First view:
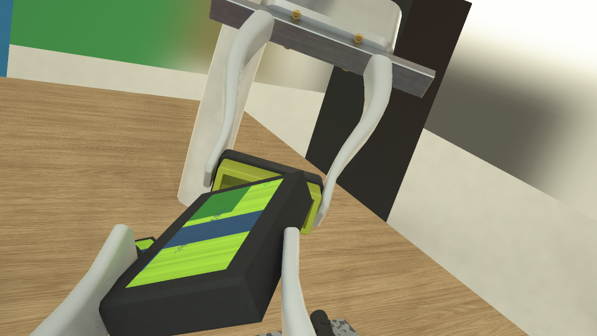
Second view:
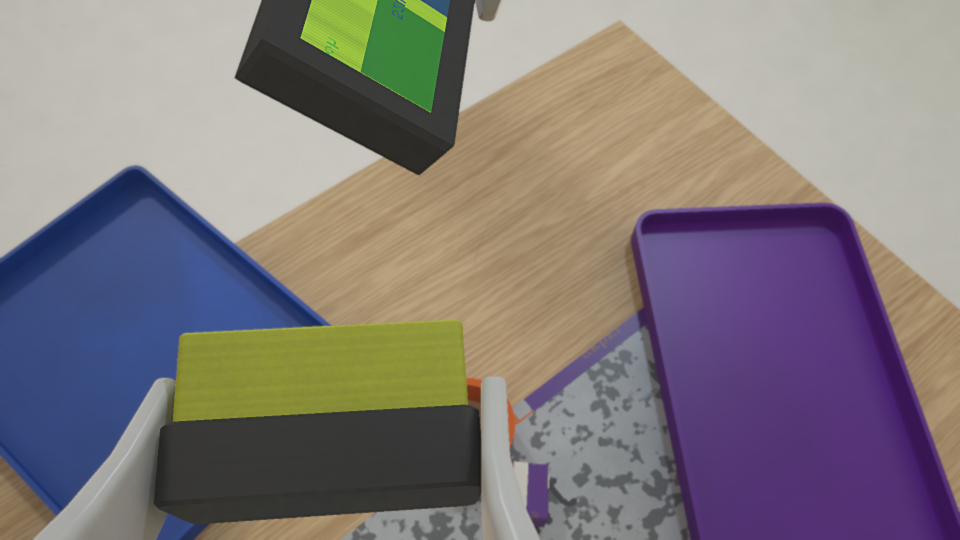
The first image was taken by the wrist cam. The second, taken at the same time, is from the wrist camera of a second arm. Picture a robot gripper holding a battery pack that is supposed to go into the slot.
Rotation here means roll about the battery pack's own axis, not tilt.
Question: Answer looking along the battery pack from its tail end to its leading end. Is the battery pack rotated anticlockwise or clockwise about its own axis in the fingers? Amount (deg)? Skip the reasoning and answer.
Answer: 18° anticlockwise
